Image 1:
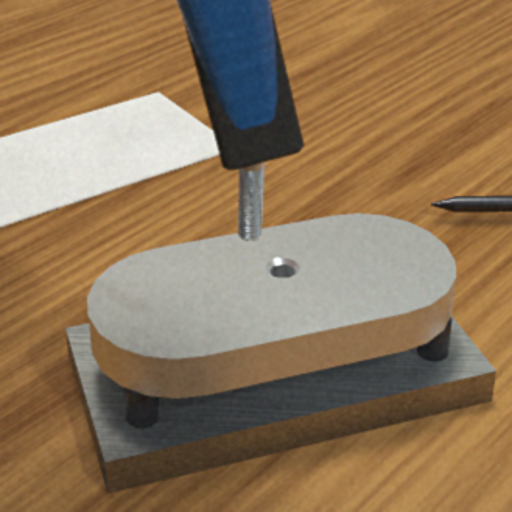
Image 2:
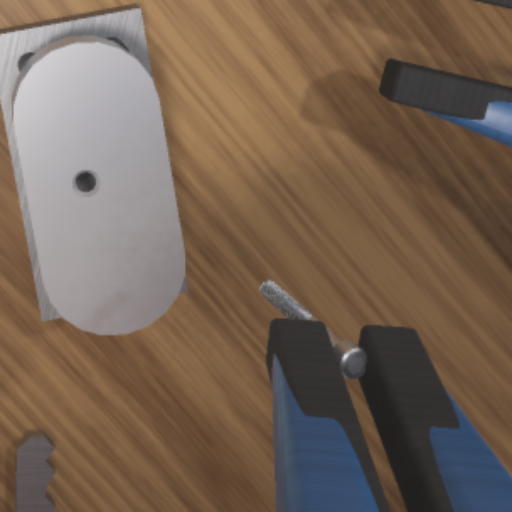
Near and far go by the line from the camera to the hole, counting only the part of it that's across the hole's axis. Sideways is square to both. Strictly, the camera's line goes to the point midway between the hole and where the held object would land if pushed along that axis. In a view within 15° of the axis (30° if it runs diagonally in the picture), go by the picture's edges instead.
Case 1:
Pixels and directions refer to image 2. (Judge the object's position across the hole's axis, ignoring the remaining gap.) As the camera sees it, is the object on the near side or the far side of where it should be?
the far side
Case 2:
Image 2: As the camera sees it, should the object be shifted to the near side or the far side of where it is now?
the near side
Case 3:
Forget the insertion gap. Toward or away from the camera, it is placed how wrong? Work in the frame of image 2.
Too far away from the camera
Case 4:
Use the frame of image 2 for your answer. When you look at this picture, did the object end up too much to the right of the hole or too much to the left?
right
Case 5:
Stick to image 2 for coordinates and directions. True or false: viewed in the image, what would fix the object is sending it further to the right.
False
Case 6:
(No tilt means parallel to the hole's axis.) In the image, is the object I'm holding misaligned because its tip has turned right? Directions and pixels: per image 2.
No
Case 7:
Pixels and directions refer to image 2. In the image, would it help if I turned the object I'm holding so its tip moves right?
Yes
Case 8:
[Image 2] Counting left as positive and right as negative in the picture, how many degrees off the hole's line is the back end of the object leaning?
-10°
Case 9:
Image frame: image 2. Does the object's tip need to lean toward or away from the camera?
It needs to lean away from the camera.
